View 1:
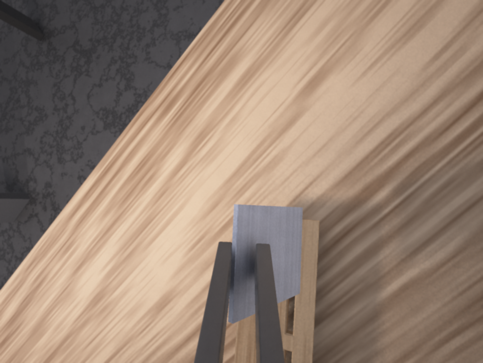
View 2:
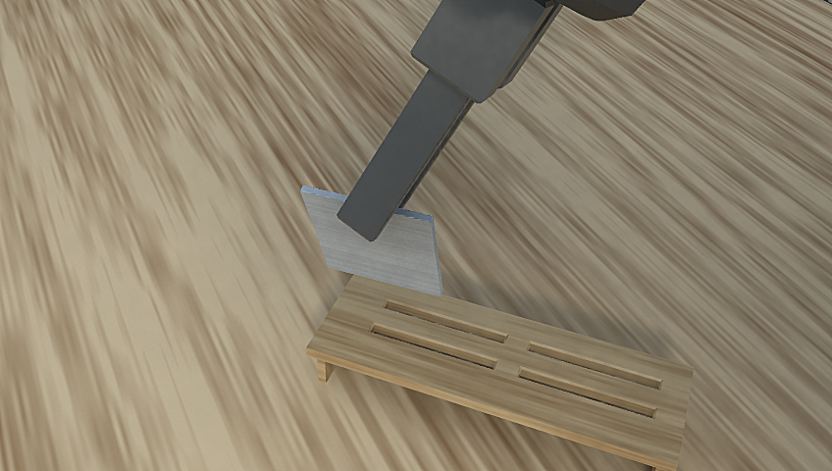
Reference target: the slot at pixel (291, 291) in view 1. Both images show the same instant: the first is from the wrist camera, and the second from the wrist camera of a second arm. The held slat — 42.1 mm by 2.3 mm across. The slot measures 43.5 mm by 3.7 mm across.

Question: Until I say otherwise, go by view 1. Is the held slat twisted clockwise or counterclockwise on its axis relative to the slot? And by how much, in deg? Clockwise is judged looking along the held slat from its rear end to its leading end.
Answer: counterclockwise, 2 degrees
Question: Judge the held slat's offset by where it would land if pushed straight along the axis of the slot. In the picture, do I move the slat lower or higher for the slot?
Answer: Move it lower in the picture.
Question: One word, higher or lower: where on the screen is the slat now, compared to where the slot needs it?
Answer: higher
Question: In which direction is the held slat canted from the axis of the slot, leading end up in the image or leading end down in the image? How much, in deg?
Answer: down, 2 degrees
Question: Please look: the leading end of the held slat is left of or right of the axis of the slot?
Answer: right
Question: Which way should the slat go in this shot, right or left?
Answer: It should go left.
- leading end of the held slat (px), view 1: [299, 249]
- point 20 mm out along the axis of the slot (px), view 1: [283, 305]
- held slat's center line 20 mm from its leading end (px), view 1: [277, 253]
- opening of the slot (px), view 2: [444, 320]
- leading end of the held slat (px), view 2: [384, 279]
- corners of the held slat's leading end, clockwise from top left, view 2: [330, 262], [443, 291], [441, 297], [328, 267]
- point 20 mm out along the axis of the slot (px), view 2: [448, 278]
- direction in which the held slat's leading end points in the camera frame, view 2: [0.09, 0.51, 0.85]
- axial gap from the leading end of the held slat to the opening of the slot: 7.4 mm
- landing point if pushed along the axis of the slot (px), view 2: [384, 294]
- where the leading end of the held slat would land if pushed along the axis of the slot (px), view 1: [301, 247]
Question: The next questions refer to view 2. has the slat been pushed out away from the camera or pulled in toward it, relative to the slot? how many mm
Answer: pushed out away from the camera, 11.3 mm
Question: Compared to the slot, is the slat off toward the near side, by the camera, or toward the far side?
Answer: Toward the far side, 11.3 mm.
